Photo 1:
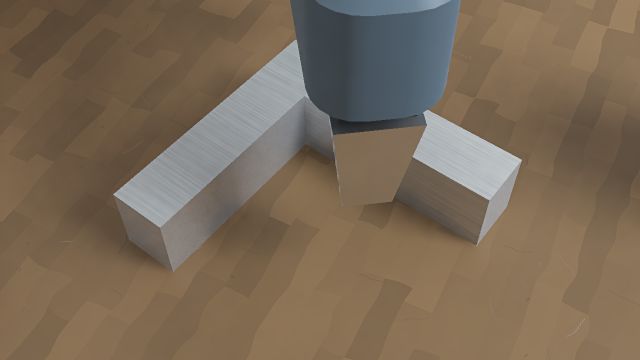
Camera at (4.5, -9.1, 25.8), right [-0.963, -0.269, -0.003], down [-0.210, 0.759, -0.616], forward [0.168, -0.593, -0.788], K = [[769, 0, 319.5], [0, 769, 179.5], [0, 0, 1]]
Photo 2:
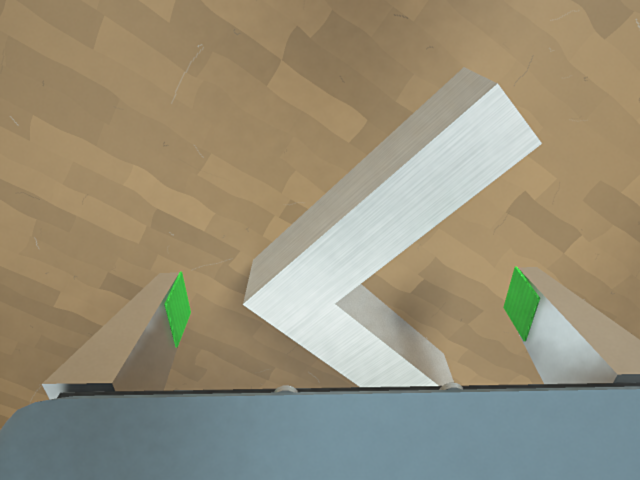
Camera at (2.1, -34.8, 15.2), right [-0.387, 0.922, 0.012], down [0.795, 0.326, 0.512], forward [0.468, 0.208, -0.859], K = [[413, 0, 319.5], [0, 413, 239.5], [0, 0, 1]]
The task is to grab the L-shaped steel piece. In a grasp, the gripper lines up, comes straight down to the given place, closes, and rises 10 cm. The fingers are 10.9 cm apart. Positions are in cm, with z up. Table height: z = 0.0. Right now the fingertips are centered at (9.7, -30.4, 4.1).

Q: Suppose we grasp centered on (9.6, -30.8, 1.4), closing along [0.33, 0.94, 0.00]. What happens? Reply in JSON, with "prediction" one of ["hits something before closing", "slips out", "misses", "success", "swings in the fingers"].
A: {"prediction": "success"}
